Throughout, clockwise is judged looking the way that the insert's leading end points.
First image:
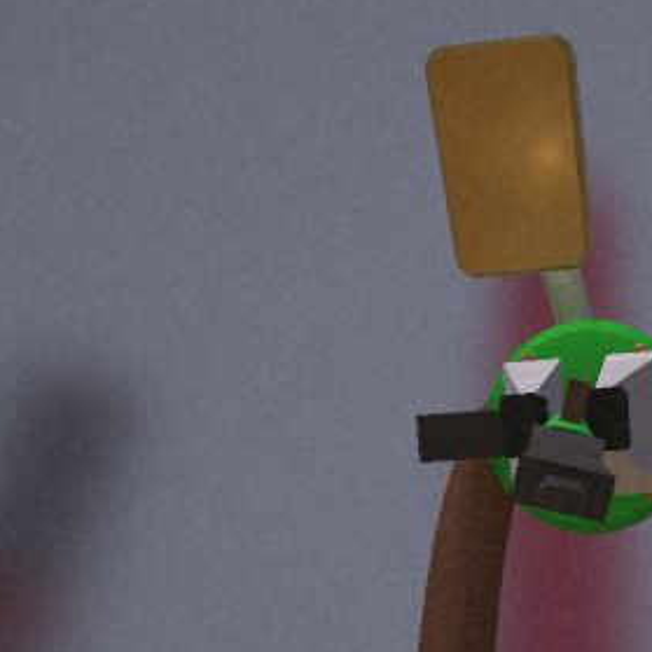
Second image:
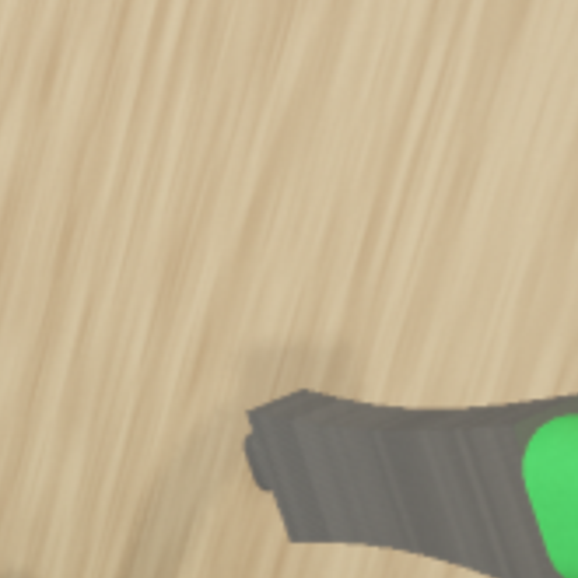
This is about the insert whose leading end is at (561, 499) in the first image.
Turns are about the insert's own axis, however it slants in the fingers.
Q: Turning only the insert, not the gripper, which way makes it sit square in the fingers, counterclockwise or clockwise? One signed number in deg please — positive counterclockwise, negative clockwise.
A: -17.9
